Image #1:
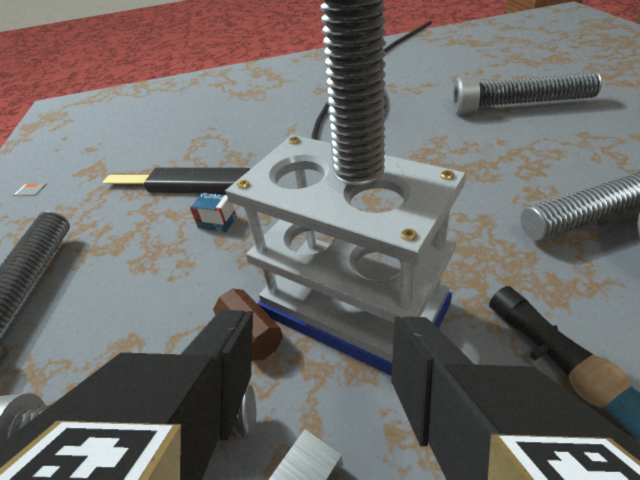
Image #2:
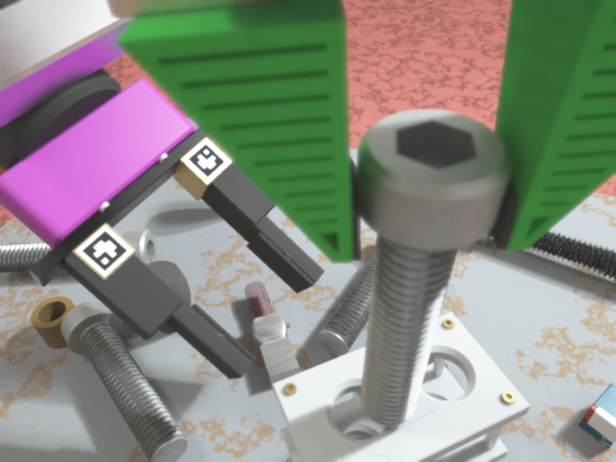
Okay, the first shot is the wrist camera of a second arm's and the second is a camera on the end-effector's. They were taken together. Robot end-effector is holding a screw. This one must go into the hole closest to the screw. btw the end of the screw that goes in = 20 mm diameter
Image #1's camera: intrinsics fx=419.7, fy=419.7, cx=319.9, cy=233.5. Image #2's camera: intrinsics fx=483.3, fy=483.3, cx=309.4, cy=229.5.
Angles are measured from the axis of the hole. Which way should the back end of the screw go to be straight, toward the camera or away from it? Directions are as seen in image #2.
Away from the camera, by 2°.
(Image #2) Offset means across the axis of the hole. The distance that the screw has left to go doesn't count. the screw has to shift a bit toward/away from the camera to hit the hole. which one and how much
toward, 2.1 mm
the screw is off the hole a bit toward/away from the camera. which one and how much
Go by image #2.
away, 2.1 mm
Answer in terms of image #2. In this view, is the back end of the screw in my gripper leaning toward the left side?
No
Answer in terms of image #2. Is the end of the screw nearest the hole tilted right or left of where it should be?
left
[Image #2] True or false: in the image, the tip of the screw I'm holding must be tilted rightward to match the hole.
True
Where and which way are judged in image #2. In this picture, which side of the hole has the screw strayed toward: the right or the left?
It has strayed toward the right.
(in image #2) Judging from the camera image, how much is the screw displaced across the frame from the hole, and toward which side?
9.5 mm toward the right
